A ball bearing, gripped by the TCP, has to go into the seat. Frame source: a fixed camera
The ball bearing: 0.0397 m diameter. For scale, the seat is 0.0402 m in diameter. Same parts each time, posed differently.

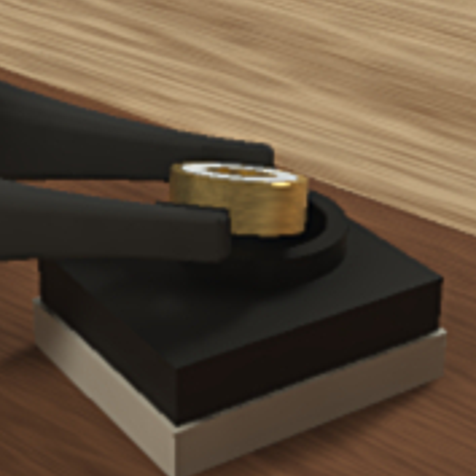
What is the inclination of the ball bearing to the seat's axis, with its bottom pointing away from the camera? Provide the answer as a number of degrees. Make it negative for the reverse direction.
-18
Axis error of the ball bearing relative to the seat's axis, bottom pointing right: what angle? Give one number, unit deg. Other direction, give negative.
-4
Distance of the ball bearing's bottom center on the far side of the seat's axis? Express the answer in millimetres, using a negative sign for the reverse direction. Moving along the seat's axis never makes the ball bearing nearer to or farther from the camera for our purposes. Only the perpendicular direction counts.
-15.8
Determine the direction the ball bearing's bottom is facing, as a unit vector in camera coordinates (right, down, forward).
[-0.10, 0.99, 0.12]

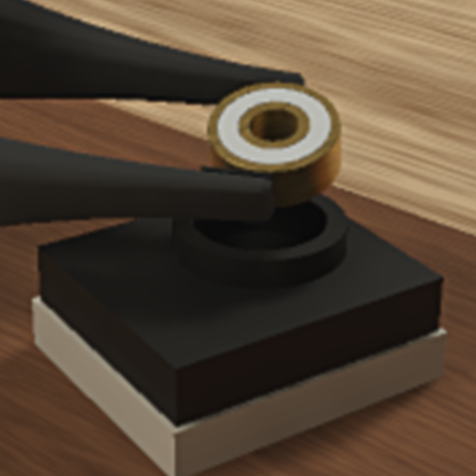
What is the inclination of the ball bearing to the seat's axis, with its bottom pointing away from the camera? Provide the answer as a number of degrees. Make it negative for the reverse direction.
19
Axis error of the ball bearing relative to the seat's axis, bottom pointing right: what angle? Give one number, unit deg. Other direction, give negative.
4
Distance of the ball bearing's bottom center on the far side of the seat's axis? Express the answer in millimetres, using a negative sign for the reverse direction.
10.1
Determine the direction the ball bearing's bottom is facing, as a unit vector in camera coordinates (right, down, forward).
[0.00, 0.72, 0.70]

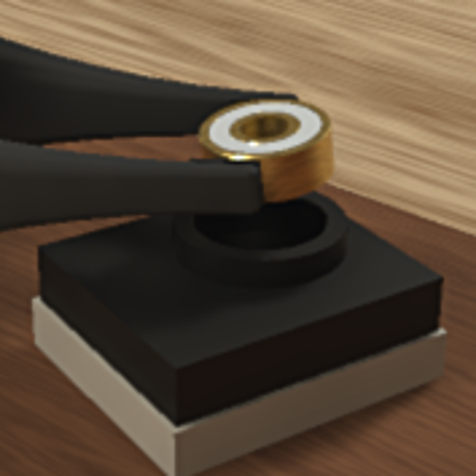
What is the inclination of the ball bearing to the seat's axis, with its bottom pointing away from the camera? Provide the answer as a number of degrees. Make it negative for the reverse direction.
3
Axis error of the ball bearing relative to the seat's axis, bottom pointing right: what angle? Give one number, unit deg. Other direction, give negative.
7
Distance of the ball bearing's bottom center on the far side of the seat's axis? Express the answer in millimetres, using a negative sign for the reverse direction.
8.1
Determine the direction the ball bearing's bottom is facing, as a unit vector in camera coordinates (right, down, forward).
[0.06, 0.87, 0.48]

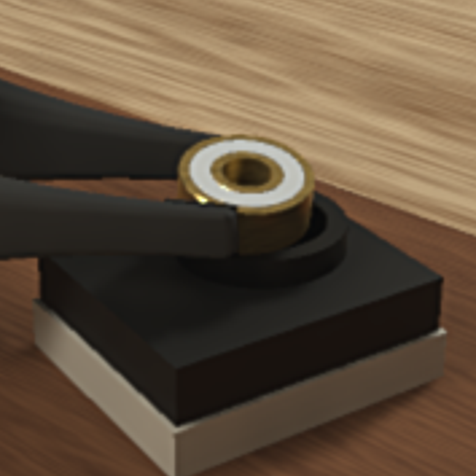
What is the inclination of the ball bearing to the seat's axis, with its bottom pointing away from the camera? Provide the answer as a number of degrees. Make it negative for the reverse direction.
10
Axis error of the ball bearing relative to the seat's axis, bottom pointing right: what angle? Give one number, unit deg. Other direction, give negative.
-4
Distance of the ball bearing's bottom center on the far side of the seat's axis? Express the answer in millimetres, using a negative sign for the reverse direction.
-4.8
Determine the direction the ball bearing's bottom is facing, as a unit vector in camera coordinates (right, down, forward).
[-0.14, 0.81, 0.57]

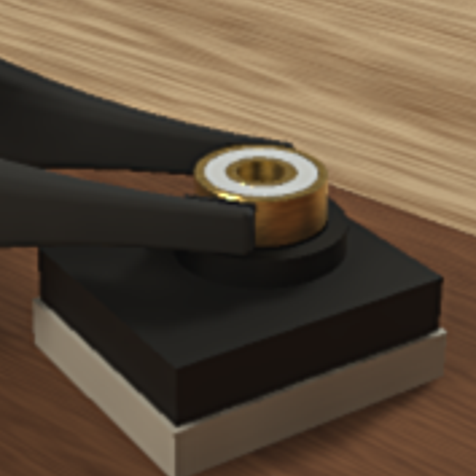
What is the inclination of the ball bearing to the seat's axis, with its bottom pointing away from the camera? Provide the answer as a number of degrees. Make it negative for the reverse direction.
0
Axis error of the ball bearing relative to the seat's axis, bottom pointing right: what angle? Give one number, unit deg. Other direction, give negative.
0
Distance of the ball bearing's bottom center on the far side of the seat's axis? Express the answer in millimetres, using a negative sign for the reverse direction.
0.0
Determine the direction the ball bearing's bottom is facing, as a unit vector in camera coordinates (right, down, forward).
[-0.05, 0.90, 0.43]

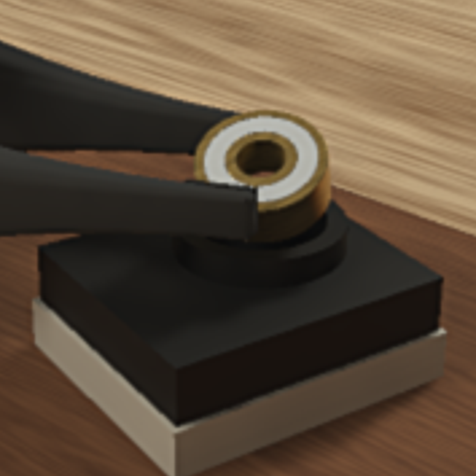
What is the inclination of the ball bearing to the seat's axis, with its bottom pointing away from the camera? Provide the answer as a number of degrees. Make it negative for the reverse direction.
24
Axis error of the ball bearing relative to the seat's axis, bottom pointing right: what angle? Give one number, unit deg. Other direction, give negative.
6
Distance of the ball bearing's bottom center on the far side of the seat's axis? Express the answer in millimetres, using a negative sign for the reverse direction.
1.9
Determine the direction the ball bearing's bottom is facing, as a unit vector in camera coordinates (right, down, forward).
[0.04, 0.65, 0.76]

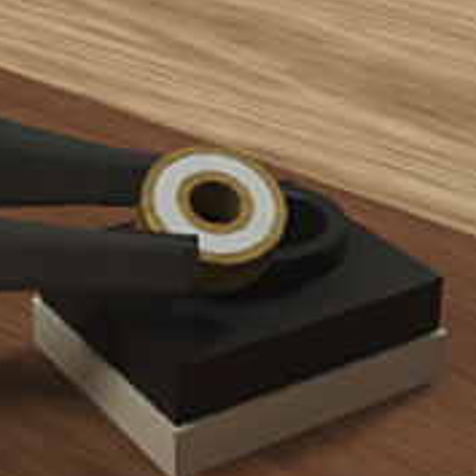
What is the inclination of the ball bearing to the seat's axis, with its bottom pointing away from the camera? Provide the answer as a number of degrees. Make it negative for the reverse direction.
26
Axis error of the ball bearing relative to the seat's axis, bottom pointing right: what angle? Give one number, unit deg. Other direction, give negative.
-12
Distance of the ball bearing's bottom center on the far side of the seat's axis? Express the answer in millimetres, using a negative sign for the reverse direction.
-29.7
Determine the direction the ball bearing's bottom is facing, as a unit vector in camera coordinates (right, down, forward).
[-0.28, 0.60, 0.75]

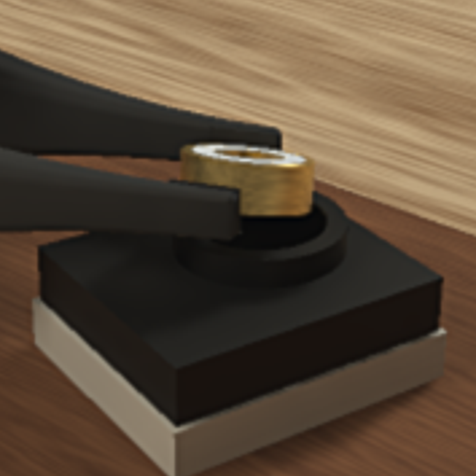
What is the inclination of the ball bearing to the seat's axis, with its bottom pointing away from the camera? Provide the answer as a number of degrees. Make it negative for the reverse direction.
-17
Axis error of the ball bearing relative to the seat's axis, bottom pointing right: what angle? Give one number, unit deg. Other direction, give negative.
-4
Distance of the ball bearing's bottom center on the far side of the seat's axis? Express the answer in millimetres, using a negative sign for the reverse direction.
-1.9
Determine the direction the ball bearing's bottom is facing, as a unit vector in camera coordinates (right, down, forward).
[-0.11, 0.98, 0.14]
